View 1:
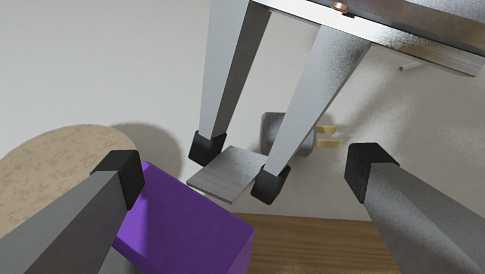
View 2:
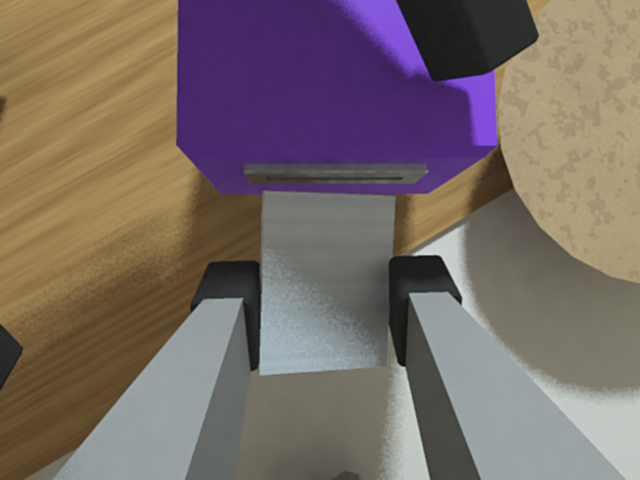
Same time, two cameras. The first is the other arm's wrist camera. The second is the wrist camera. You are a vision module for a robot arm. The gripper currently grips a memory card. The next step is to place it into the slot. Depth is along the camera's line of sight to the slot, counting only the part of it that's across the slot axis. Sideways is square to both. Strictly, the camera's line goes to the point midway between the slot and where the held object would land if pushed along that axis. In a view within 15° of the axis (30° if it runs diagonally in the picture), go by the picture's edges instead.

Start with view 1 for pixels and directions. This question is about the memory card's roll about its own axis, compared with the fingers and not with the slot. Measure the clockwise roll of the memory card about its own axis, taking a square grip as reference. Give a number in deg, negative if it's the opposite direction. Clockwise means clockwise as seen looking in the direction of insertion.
+17
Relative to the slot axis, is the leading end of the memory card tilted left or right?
left
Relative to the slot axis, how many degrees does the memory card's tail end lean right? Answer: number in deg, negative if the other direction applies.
+6
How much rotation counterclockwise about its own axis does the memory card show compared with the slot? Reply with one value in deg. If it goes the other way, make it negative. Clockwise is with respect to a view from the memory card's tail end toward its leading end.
-15
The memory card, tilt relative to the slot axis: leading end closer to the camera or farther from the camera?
closer
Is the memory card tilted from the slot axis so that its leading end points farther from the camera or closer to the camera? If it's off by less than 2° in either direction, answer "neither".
closer
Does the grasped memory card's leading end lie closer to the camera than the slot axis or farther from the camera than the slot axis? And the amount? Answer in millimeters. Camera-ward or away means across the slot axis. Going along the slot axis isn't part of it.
closer, 2.9 mm
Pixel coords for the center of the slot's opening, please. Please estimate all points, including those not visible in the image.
(201,201)
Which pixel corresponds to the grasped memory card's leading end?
(207,192)
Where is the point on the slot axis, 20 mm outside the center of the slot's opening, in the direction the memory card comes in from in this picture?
(229,167)
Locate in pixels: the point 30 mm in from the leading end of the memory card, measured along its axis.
(248,154)
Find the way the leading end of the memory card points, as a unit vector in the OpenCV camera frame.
[-0.57, 0.46, -0.68]
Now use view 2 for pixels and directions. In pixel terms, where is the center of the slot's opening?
(334,178)
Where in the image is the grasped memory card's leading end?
(330,193)
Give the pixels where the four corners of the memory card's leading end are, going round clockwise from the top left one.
(262,190), (264,190), (395,195), (390,195)
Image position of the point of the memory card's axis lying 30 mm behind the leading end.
(324,358)
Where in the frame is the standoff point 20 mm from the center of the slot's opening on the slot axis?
(336,289)
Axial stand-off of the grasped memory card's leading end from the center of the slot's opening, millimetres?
3.1 mm
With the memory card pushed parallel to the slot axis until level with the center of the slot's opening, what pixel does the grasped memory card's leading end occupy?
(330,175)
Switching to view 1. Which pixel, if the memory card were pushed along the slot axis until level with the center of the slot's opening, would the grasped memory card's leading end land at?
(202,198)
